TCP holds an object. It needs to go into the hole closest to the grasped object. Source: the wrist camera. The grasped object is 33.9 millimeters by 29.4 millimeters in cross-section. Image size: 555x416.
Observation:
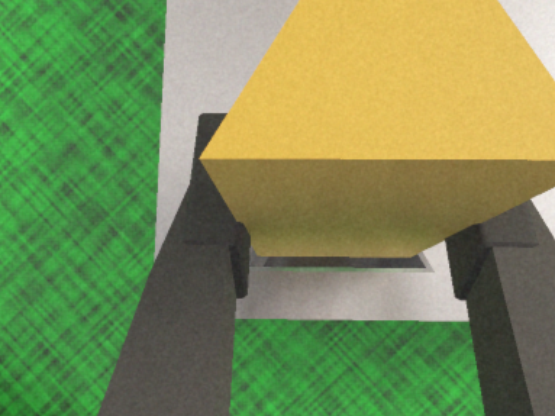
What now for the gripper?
It's lined up and straight, so push it straight in.
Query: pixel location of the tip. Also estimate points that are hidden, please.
[333, 213]
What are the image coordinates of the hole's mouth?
[337, 216]
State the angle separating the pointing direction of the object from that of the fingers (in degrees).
65 degrees
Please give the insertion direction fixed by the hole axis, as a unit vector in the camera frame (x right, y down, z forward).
[0.03, 0.19, 0.98]
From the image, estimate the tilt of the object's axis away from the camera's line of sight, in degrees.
10 degrees
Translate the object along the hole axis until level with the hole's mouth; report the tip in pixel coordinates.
[332, 215]
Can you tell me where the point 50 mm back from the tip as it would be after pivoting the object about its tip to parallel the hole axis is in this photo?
[355, 163]
